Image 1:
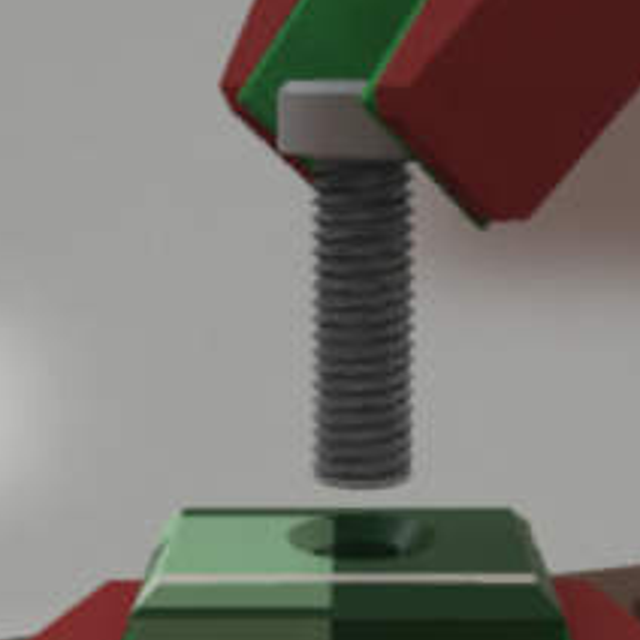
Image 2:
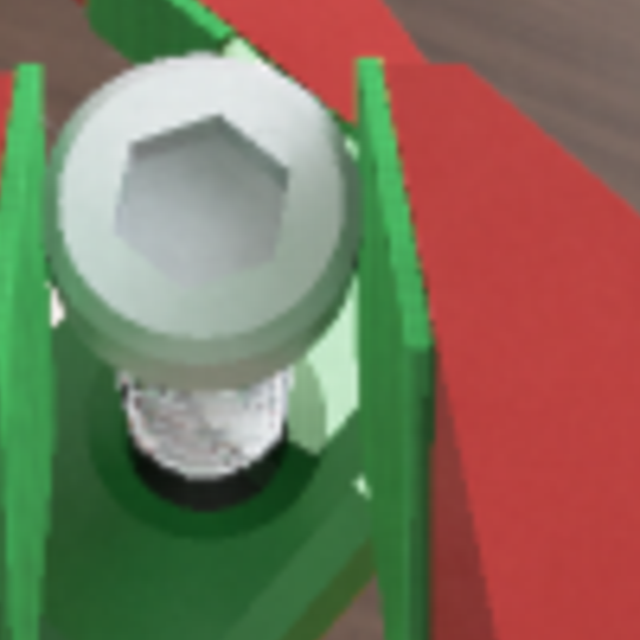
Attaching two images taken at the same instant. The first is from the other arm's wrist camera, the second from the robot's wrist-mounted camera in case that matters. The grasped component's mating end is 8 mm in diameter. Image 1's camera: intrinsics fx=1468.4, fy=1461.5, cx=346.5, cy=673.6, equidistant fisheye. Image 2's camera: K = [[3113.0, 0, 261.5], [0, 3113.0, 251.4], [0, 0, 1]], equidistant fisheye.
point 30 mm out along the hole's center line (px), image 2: [202, 242]
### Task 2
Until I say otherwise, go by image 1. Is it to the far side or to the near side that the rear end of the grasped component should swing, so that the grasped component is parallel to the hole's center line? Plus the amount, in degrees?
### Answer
0 deg
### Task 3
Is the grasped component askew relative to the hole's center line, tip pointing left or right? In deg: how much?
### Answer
0 deg
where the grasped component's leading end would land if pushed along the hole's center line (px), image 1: [361, 535]
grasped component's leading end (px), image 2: [205, 397]
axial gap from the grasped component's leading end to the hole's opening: 5 mm
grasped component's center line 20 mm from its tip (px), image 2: [202, 278]
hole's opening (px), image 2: [206, 421]
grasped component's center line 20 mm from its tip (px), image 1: [362, 220]
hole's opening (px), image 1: [361, 535]
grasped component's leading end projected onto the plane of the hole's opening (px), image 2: [206, 421]
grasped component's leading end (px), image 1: [362, 476]
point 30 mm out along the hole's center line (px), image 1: [363, 152]
